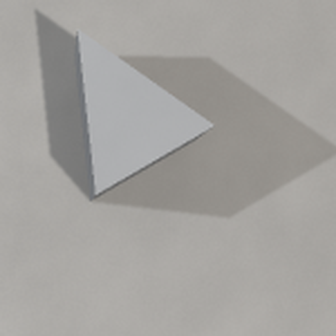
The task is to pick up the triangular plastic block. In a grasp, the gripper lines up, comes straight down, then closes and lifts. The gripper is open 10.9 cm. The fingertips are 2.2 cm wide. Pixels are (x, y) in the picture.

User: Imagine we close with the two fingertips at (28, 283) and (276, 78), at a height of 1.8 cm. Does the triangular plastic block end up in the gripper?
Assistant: Yes
